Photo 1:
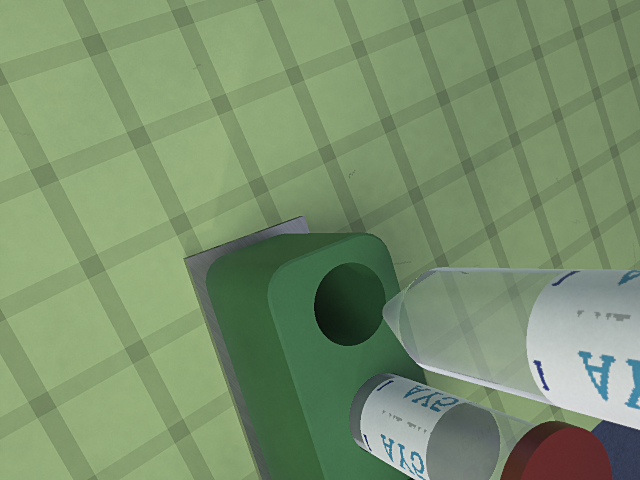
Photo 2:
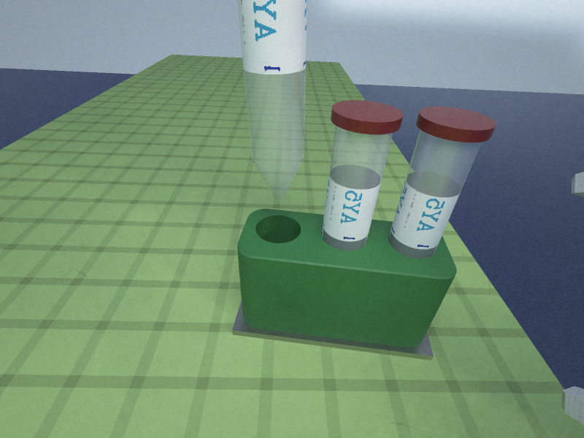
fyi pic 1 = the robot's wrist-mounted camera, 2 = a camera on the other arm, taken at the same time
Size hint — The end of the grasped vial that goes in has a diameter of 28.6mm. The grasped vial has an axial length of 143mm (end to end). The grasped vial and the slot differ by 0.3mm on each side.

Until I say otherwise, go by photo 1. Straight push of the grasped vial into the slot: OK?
Not yet. Swing the grasped vial's tail end 3° farther from the camera, pivoting on its tip. Then guide it straight in.
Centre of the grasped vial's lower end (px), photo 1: (392, 312)
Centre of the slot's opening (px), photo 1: (351, 304)
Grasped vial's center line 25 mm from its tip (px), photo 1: (441, 319)
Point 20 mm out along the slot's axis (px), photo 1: (383, 310)
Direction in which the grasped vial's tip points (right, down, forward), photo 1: [-0.43, 0.03, 0.90]
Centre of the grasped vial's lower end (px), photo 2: (279, 195)
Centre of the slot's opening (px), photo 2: (278, 228)
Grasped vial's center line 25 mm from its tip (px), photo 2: (277, 157)
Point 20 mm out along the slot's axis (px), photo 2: (278, 202)
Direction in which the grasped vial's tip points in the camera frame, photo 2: [0.00, 0.79, 0.61]
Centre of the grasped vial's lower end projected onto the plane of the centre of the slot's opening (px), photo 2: (278, 228)
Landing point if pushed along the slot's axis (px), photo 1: (351, 304)
